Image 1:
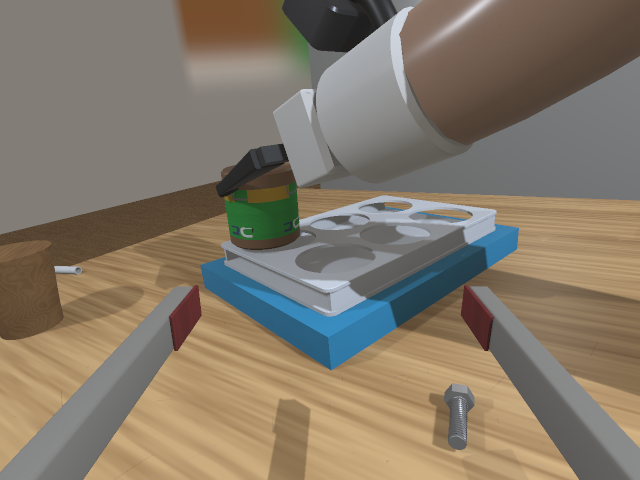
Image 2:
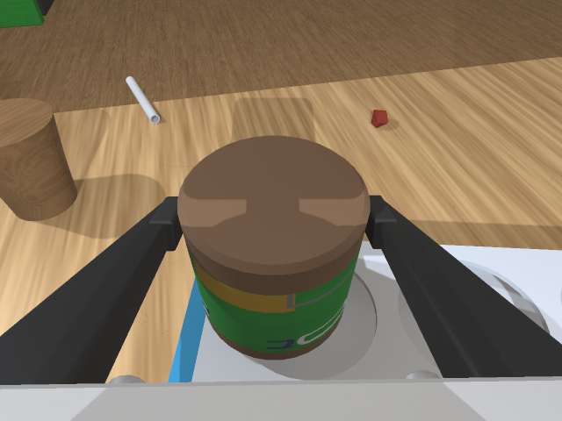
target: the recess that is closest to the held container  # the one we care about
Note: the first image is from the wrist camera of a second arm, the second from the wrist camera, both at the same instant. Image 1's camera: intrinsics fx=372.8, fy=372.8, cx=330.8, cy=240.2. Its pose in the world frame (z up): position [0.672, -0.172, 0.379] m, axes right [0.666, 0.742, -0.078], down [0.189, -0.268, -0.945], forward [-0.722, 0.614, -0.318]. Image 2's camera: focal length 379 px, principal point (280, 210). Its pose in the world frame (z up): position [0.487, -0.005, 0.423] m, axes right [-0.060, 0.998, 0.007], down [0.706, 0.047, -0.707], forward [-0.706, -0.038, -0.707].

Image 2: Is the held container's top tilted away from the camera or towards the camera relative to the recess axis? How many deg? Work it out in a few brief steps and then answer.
Bottom at (274, 292)
50 mm back along its center line: (274, 216)
If it were straight, that would be at (274, 211)
The difference has a component of 4.6 px towards the camera
At about 2.1 px/mm, that's 4.6 / 2.1 = 2.2 mm
Its top leans asin(2.2 / 50) = 3° that way, so its bottom points away from the camera
Answer: 3 degrees towards
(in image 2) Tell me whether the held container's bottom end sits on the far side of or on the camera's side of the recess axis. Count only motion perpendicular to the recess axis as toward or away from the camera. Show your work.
Image 2: bottom at (274, 292), recess at (305, 307)
Image 1: bottom at (266, 238), recess at (281, 239)
Let g be the gap along the axis, d the offset away from image 2's camera, and s the offset to the right in image 2
s ≈ -13.5 mm
In image 2 it looks 4.8 mm out along the axis: 0.51 g + 0.86 d + 0.07 s = 4.8
In image 1 it looks 3.0 mm out along the axis: 0.95 g + 0.25 d + 0.16 s = 3.0
Solving: g = 4.4 mm, d = 4.1 mm
Answer: far side
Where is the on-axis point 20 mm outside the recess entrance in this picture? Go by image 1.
(279, 218)
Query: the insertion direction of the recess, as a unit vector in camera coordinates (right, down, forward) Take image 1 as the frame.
[0.08, 0.94, 0.32]
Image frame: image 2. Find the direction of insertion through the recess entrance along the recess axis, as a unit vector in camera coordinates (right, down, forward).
[-0.01, 0.71, 0.71]
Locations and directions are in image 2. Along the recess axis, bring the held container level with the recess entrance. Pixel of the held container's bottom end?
(274, 297)
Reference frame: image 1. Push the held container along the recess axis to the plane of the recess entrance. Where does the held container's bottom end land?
(266, 242)
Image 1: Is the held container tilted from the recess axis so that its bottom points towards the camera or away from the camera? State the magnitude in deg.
2 degrees away
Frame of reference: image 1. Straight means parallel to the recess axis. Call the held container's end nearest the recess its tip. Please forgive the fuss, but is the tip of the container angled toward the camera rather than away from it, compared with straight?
No
